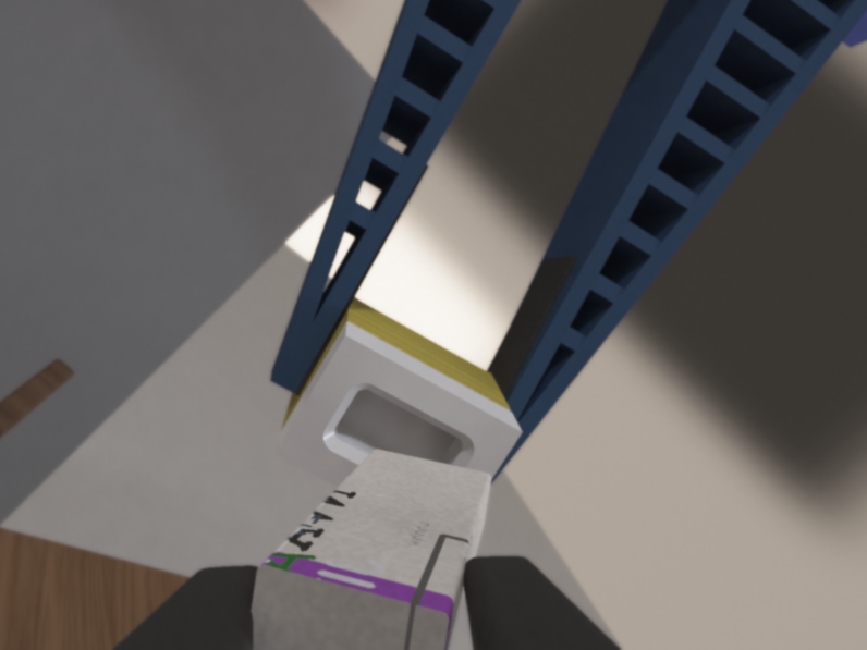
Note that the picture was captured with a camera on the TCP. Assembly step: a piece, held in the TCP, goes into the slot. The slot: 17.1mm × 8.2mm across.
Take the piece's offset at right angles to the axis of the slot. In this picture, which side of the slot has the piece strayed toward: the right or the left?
It has strayed toward the right.

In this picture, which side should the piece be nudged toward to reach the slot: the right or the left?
It should be nudged toward the left.

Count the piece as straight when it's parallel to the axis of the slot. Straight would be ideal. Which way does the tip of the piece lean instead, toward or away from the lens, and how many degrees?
Away from the lens, 13.1°

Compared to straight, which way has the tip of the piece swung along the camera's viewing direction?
Away from the camera

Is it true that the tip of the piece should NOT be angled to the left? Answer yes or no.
no

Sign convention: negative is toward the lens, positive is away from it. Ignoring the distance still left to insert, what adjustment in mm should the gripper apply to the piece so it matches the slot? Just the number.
-3.9

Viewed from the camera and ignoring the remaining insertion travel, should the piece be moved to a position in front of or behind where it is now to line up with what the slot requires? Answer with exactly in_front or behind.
in_front

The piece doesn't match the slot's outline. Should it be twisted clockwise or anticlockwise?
clockwise
